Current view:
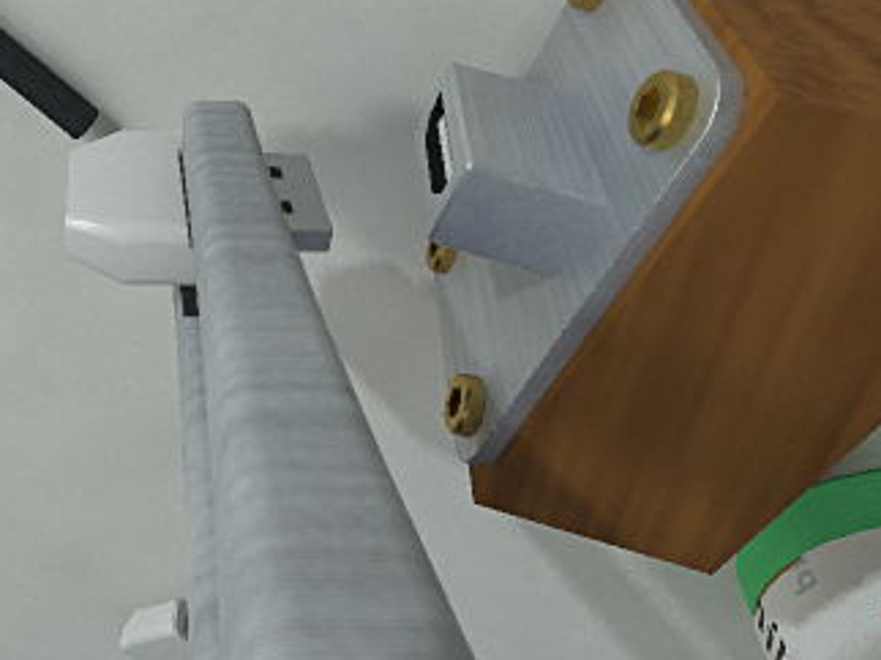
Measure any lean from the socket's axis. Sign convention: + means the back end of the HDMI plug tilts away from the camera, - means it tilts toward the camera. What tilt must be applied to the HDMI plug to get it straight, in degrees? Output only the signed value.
+5

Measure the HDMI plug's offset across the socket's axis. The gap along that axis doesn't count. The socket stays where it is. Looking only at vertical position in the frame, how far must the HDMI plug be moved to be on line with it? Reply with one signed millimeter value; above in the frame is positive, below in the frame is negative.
+9.6 mm

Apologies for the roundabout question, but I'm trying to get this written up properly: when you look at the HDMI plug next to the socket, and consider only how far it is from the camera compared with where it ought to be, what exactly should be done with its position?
Move it closer to the camera

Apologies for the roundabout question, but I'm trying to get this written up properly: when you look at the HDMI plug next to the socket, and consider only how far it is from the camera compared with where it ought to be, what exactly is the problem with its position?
It's too far from the camera

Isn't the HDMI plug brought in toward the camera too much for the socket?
No

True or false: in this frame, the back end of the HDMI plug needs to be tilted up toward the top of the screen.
True

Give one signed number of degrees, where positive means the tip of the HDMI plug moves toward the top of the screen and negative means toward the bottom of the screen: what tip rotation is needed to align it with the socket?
-14

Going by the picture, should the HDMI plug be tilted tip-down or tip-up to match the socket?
tip-down
